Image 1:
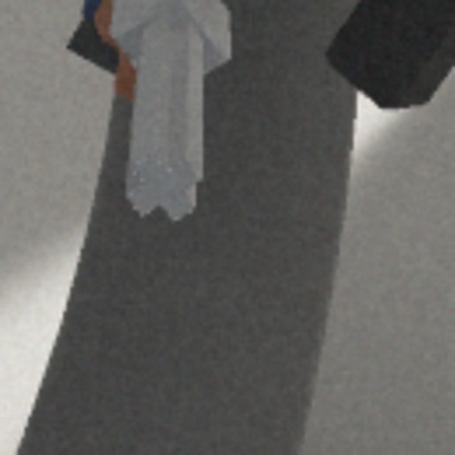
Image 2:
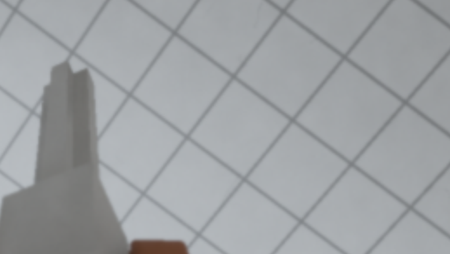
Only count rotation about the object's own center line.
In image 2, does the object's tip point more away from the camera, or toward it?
away
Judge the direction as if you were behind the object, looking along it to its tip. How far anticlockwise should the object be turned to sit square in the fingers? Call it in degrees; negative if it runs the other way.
-25.8
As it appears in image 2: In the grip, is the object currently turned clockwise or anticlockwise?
anticlockwise
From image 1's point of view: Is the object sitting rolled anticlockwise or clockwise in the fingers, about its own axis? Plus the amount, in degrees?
25.8° clockwise
